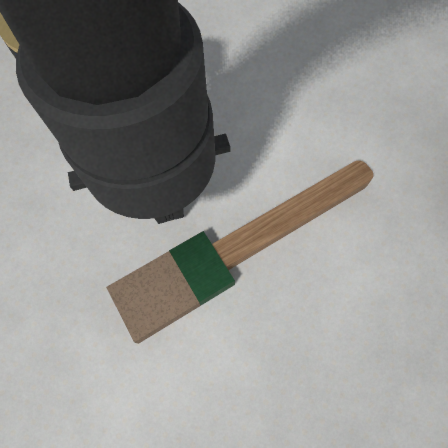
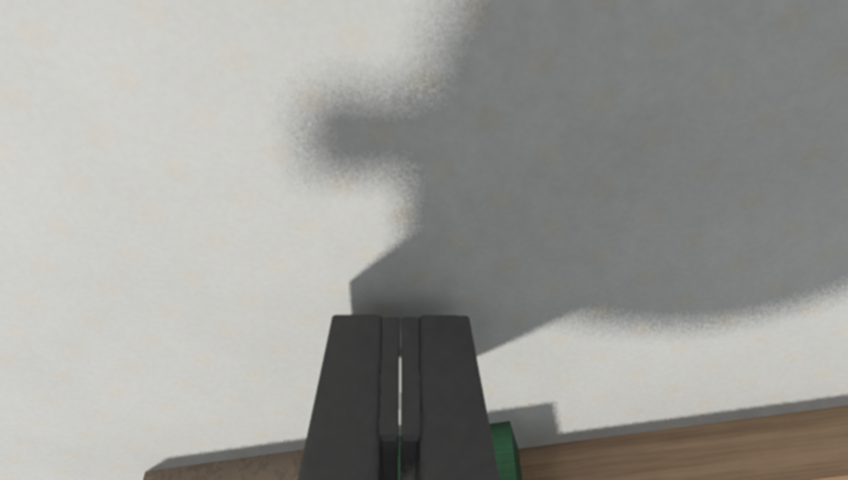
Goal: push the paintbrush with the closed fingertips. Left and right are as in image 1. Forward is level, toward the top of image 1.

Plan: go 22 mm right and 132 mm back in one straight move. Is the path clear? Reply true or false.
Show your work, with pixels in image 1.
Path of the gripper's tip: (168, 208) to (194, 419)
Height above the table: 4 mm to 4 mm
After 21 mm, a finger hits the paintbrush at (186, 240).
Answer: false
